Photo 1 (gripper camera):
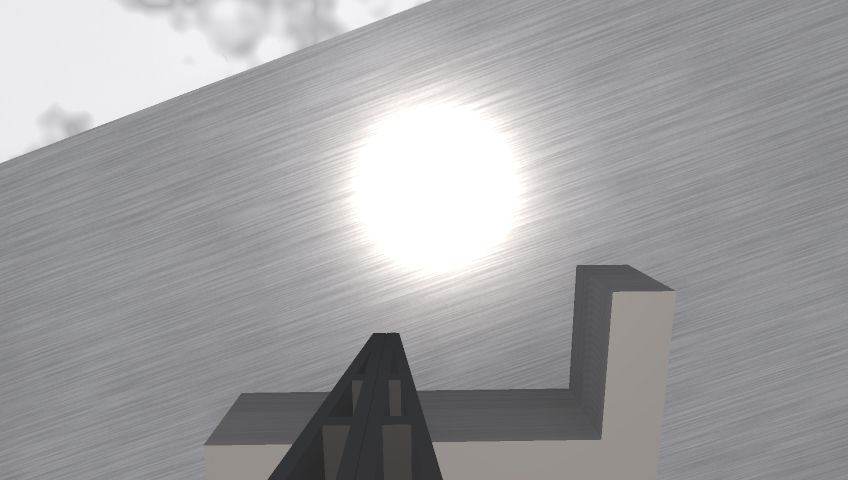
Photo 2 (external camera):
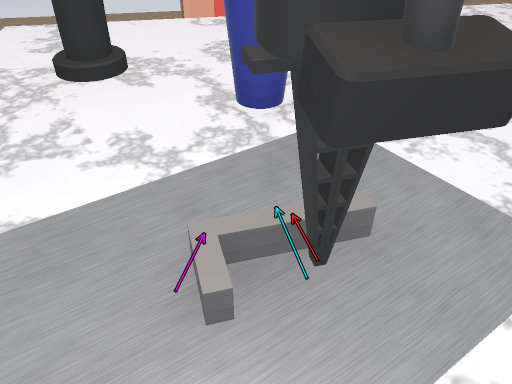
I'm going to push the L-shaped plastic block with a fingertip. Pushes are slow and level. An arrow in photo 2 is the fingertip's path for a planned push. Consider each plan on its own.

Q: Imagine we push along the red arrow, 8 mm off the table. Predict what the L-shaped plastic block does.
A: It slides, and turns counterclockwise by about 25° (seen from above).

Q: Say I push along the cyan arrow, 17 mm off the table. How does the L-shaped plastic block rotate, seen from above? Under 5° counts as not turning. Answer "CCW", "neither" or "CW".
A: CCW
